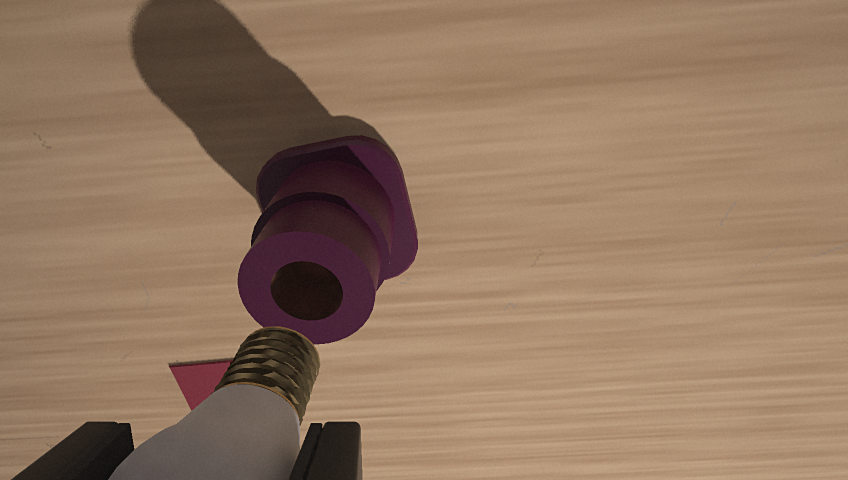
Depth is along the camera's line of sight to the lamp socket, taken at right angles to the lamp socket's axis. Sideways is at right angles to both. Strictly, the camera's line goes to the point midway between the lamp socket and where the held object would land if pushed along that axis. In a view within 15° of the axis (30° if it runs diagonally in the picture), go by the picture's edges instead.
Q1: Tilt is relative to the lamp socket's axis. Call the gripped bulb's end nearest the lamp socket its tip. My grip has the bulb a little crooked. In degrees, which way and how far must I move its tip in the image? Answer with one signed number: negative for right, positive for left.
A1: 3.0°

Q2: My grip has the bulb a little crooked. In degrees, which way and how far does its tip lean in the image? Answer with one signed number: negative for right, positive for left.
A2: -3.0°

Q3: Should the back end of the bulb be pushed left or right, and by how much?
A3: Right, 3.0°

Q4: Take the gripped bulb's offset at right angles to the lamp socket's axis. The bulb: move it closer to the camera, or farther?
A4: Farther

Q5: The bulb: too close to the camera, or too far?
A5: Too close
